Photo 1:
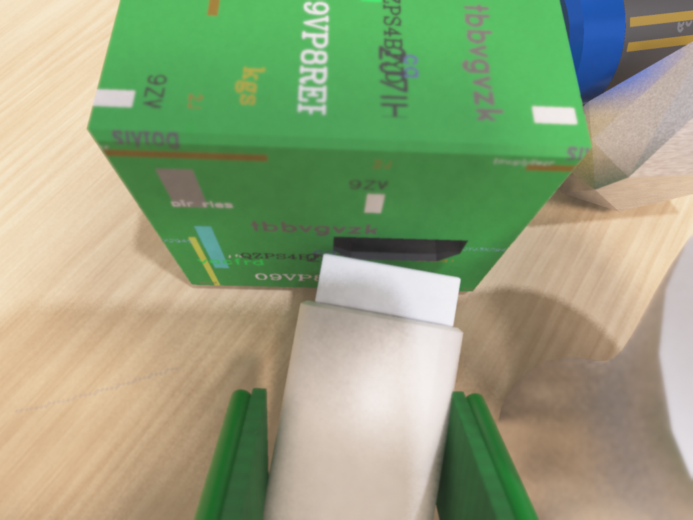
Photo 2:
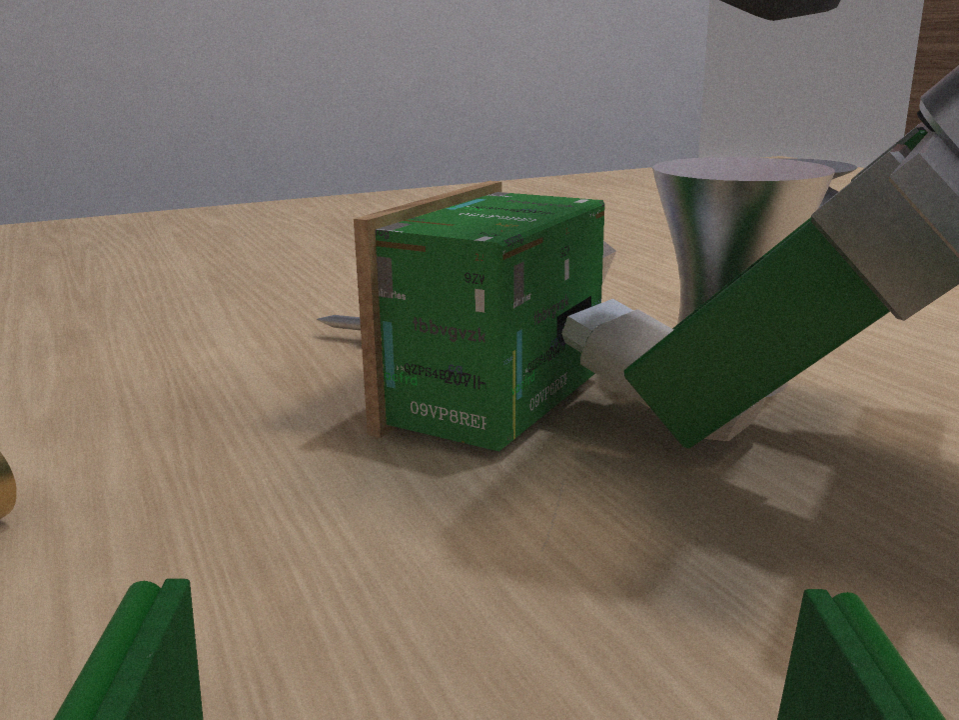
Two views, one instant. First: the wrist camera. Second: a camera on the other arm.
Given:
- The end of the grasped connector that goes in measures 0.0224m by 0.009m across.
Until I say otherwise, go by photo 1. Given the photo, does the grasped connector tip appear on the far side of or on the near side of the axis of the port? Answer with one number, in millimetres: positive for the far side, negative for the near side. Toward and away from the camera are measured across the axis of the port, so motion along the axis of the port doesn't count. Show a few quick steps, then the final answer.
Photo 1: leading end at [389, 267], port at [397, 249]
Photo 2: leading end at [585, 321], port at [574, 322]
Let g be the gap along the axis, d the offset away from photo 1's camera, and s the offset to the right in photo 1
s ≈ -1.5 mm
In photo 1 it looks 2.9 mm out along the axis: 0.91 g + 0.41 d = 2.9
In photo 2 it looks -0.7 mm across the axis (down is positive): 0.89 d - 0.46 s = -0.7
Solving: g = 3.9 mm, d = -1.6 mm
Answer: -1.6

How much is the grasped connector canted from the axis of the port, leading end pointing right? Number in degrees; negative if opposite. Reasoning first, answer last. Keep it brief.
Leading end at [389, 267]
30 mm back along its center line: [358, 444]
If it were straight, that would be at [394, 456]
The difference has a component of 38.0 px left
At about 6.39 px/mm, that's 38.0 / 6.39 = 5.9 mm
Its tail end leans asin(5.9 / 30) = 11° that way, so its leading end points right
Answer: 11

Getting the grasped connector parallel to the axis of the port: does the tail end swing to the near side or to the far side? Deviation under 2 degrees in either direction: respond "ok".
near side

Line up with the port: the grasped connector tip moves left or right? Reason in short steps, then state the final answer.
Leading end at [389, 267], port at [397, 249]
Gap along the axis ≈ 3.9 mm
Pushed straight in, it lands at [388, 246]
Its miss has a component of 8.5 px left
Scale that way ≈ 5.74 px/mm
Offset = 8.5 / 5.74 = 1.5 mm
Answer: right
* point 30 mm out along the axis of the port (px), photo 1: [403, 429]
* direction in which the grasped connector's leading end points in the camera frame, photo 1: [0.18, -0.98, 0.08]
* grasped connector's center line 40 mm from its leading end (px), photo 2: [713, 398]
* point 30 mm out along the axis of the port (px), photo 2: [681, 338]
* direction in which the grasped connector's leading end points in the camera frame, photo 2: [-0.74, -0.50, 0.46]
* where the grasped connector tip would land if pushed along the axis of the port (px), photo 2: [572, 319]

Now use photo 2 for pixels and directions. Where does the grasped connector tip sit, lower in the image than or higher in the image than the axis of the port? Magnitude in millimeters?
higher, 0.7 mm

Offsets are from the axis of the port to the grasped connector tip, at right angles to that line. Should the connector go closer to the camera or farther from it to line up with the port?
Farther

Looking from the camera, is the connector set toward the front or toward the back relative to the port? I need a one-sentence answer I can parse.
It is set toward the front.
